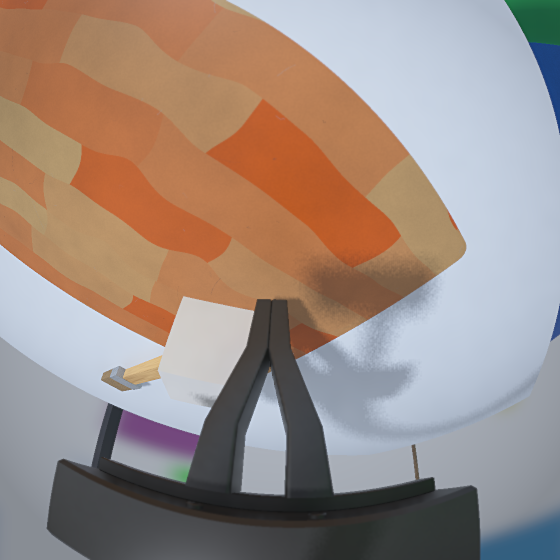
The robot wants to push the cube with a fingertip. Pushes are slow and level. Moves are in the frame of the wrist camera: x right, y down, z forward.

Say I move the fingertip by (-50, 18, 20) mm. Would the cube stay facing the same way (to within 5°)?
No
